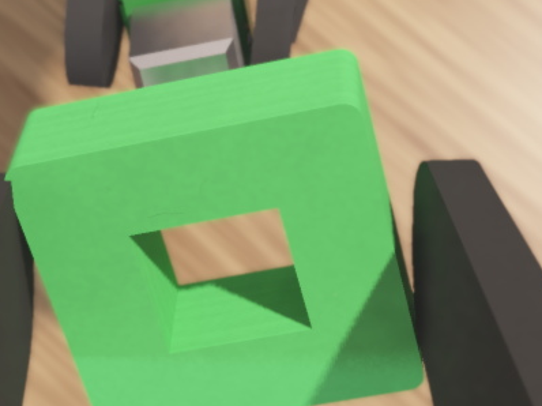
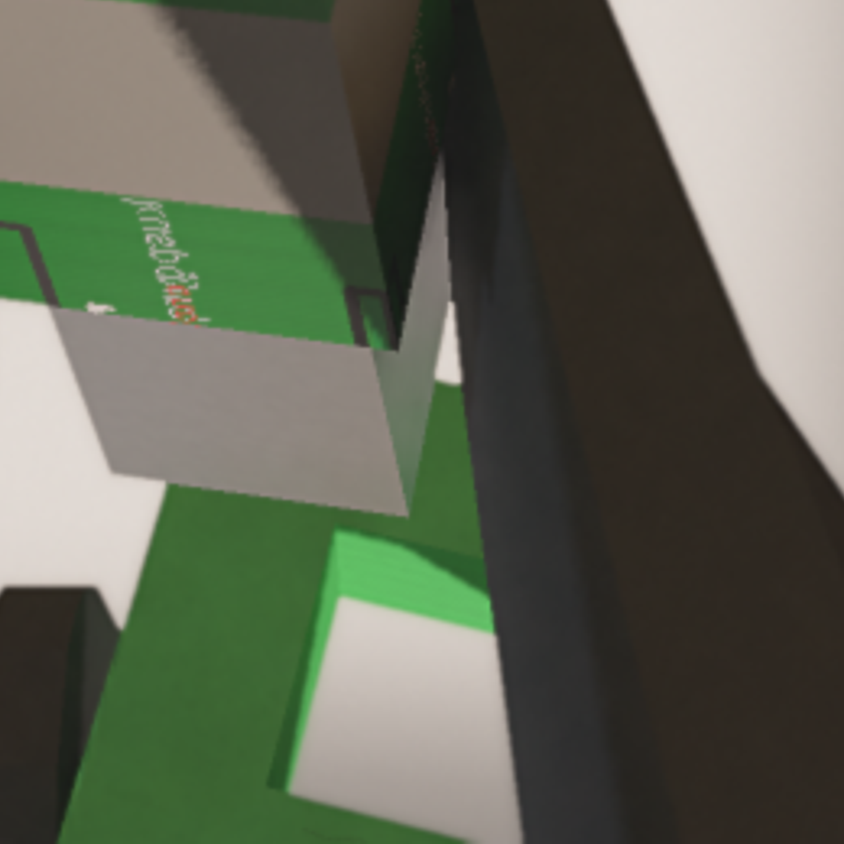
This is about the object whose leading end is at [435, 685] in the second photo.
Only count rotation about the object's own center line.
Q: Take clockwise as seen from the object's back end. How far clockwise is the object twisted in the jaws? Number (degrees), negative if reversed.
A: -13
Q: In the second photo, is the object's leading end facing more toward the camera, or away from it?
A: Toward
